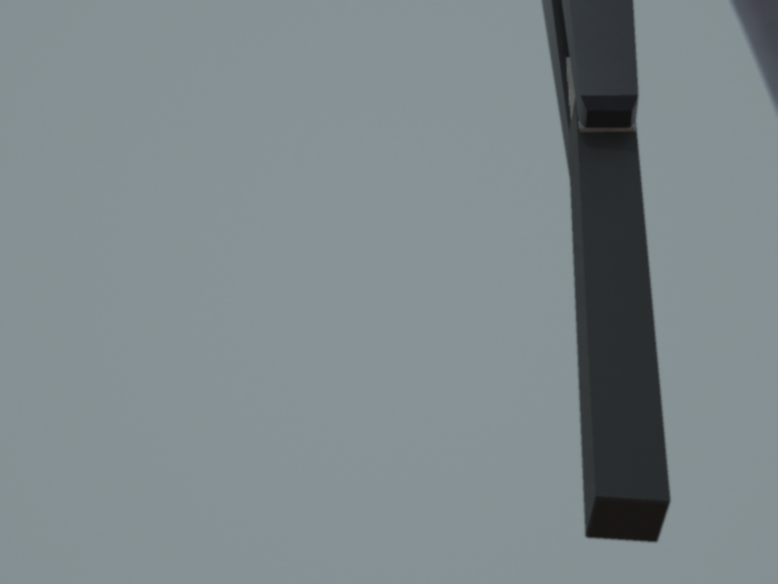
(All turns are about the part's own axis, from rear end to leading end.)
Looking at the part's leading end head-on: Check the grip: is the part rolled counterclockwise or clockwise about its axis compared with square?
clockwise
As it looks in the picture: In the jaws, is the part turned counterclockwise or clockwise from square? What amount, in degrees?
clockwise, 5 degrees
